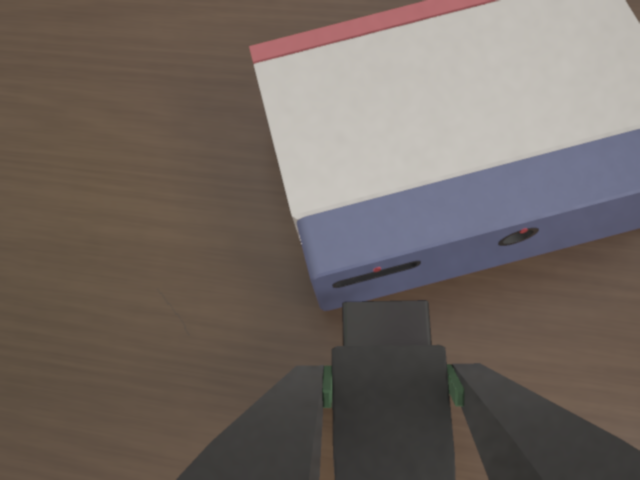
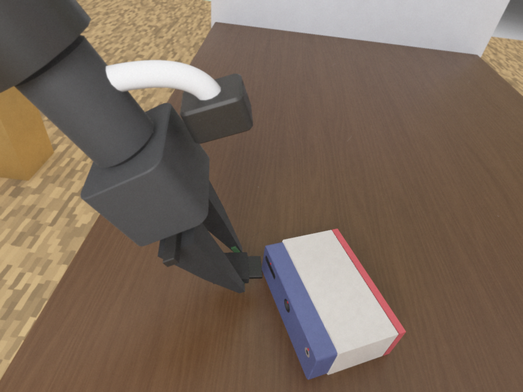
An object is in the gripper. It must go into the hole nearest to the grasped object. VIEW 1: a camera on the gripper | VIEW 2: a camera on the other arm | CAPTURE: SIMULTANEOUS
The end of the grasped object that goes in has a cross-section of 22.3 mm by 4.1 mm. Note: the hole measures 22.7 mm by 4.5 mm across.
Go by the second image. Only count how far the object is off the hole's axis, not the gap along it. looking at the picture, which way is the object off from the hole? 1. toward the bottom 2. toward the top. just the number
2
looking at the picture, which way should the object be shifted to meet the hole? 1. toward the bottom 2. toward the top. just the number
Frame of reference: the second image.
1
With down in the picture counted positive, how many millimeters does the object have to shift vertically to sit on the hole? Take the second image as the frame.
1.9 mm
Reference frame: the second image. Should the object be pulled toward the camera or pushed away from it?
pushed
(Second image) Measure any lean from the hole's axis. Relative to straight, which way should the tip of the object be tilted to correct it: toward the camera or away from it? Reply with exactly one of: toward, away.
away
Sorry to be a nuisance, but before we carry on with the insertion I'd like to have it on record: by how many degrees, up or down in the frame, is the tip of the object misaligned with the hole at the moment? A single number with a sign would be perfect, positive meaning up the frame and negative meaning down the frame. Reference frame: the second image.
-11.0°
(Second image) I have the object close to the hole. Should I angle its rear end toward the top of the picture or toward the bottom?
Bottom
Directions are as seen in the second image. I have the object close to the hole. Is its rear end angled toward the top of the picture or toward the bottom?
Top
